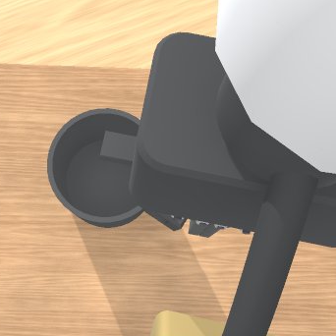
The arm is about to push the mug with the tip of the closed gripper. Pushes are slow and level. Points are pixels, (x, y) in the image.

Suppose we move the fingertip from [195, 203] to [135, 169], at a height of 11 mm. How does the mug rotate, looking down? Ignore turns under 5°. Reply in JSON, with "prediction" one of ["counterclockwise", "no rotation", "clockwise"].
{"prediction": "counterclockwise"}
